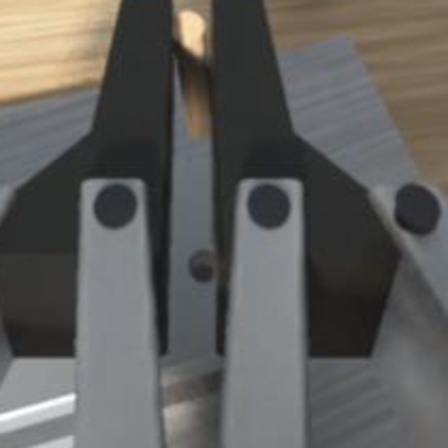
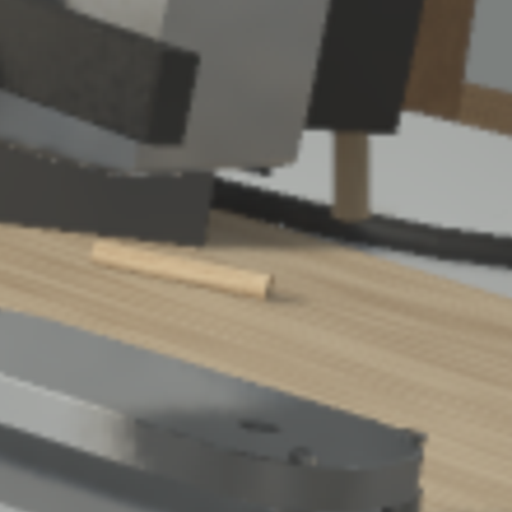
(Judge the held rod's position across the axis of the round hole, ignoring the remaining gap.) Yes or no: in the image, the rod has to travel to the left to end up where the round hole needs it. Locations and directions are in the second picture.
Yes
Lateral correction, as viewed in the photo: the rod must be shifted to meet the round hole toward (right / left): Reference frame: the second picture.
Left
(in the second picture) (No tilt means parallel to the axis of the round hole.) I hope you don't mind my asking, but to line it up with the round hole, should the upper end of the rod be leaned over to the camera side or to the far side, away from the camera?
Far side
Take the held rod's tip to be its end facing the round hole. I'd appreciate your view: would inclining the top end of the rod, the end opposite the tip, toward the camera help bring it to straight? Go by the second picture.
No
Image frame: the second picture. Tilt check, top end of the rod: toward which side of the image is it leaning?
Left
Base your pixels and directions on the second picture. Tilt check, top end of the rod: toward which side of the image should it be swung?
Right
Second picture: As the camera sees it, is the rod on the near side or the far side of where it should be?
the far side
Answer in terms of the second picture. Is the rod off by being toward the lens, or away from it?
Away from the lens, 7.3 mm.
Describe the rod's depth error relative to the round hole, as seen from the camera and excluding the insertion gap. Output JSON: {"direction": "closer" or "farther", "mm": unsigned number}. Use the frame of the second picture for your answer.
{"direction": "farther", "mm": 7.3}
